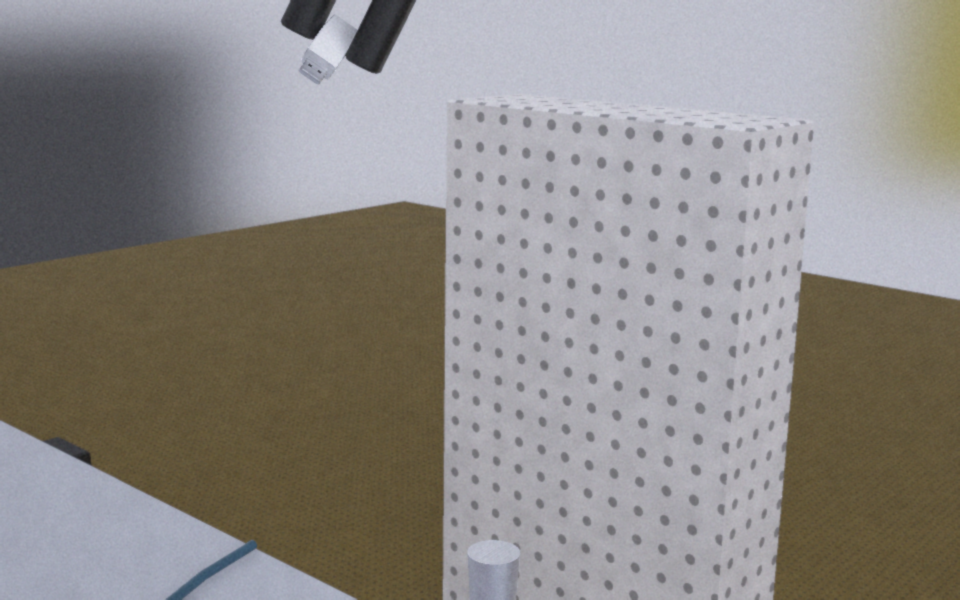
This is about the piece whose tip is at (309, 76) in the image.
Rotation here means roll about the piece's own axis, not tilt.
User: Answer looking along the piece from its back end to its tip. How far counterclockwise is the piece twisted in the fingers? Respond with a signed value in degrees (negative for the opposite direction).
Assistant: +11
